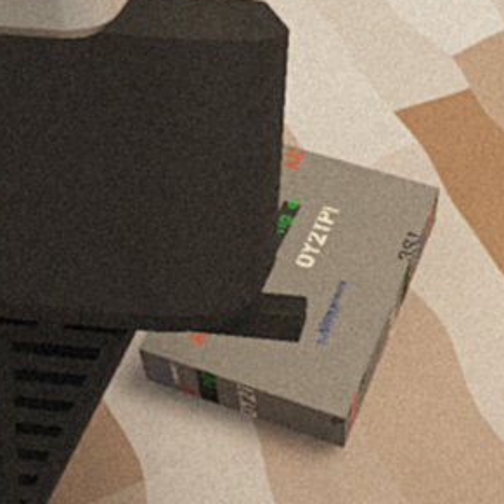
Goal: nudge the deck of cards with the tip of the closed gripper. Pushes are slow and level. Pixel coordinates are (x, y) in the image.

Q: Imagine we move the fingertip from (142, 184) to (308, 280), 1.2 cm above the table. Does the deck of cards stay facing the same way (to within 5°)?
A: Yes
